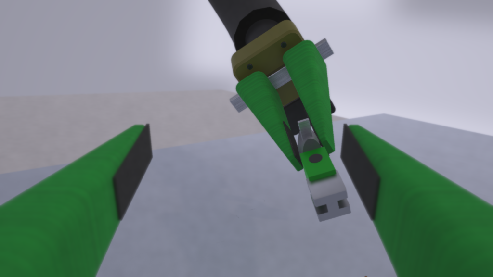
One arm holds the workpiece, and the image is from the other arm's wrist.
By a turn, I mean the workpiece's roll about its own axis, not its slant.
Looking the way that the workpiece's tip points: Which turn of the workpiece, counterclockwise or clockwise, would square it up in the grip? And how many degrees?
clockwise, 17°
